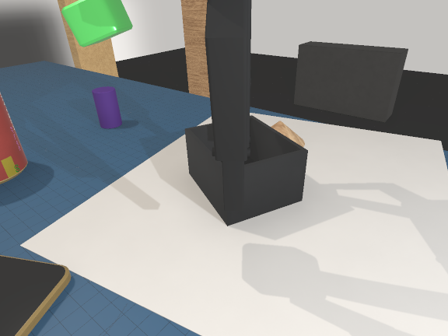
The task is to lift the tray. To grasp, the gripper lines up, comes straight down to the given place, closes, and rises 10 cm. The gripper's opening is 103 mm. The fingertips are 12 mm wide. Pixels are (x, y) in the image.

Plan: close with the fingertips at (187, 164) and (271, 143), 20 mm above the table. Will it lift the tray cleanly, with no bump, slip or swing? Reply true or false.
true
